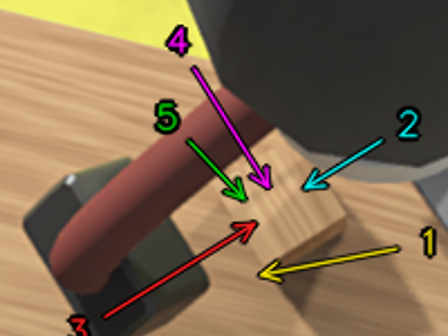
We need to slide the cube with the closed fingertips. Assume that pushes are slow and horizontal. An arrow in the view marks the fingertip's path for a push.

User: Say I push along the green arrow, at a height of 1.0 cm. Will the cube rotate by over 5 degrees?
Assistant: Yes.
